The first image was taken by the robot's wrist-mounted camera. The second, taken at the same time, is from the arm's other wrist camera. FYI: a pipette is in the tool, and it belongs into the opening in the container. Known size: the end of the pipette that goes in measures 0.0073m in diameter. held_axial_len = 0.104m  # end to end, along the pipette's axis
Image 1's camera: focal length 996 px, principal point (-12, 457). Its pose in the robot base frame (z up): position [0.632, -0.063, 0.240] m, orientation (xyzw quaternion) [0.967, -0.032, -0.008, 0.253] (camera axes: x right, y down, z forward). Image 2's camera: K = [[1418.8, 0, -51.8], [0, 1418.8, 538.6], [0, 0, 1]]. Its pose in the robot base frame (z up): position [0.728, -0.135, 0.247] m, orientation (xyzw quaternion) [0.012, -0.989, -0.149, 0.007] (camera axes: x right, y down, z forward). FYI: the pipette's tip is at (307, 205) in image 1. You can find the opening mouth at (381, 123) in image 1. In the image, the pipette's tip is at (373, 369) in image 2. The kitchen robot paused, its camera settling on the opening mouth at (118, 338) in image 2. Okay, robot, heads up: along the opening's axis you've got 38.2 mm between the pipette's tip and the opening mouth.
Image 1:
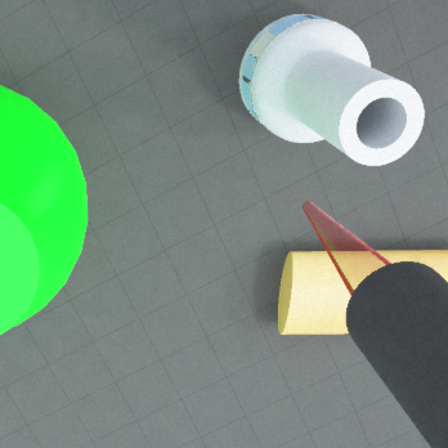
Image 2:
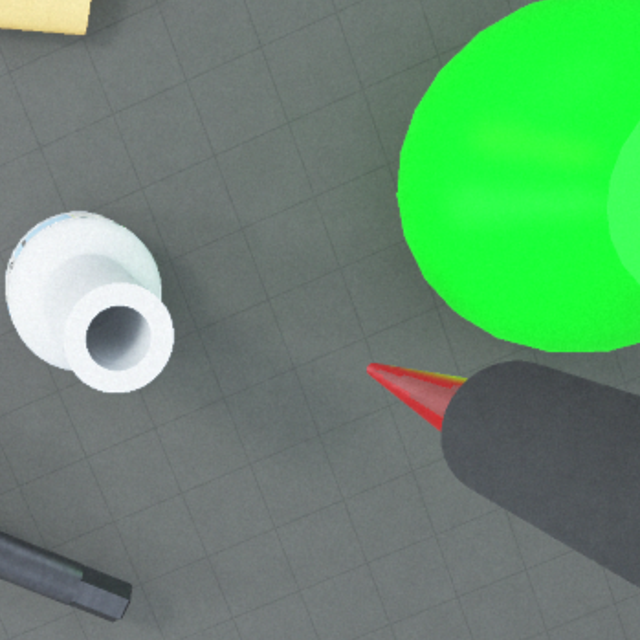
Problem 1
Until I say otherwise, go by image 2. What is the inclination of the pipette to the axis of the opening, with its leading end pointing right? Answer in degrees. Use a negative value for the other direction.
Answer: 0
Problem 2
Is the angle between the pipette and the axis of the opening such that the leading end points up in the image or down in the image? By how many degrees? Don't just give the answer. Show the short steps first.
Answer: Leading end at (373, 369)
50 mm back along its center line: (565, 454)
If it were straight, that would be at (560, 483)
The difference has a component of 28.8 px up in the image
At about 12.4 px/mm, that's 28.8 / 12.4 = 2.3 mm
Its tail end leans asin(2.3 / 50) = 3° that way, so its leading end points down in the image
=> Down, 3 degrees
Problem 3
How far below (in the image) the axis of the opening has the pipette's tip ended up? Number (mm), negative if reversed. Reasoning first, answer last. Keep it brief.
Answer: Leading end at (373, 369), opening at (118, 338)
Gap along the axis ≈ 38.2 mm
Pushed straight in, it lands at (291, 319)
Its miss has a component of 18.7 px up in the image
Scale that way ≈ 7.21 px/mm
Offset = 18.7 / 7.21 = 2.6 mm
=> -2.6
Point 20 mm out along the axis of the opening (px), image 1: (422, 147)
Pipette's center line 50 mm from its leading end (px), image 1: (431, 349)
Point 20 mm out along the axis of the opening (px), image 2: (138, 363)
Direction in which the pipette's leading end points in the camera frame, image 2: [-0.01, -0.25, 0.97]
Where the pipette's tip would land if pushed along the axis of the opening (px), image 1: (249, 150)
